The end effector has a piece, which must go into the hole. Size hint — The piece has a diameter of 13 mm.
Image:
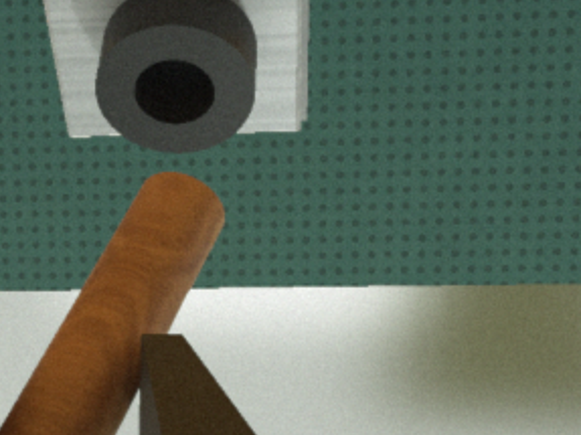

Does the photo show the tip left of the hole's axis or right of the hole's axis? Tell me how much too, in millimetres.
3.1 mm right

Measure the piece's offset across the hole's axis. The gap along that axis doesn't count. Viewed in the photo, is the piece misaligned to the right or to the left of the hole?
Right

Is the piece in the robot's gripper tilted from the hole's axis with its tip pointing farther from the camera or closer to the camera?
Closer

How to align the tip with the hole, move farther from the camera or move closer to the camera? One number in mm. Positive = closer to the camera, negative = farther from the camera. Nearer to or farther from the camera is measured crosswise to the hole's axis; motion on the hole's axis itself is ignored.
-2.9

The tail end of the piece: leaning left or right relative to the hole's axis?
Left

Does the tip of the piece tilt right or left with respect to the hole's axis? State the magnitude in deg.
17 degrees right

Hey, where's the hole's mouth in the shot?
(174, 92)

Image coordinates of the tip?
(182, 206)

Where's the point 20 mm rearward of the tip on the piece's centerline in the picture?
(128, 304)

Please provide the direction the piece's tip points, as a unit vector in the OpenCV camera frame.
[0.42, -0.71, 0.56]

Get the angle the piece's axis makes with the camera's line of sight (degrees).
48

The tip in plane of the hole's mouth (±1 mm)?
No

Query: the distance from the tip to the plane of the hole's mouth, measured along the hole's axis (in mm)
29.2

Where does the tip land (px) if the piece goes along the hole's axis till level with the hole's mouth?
(194, 80)
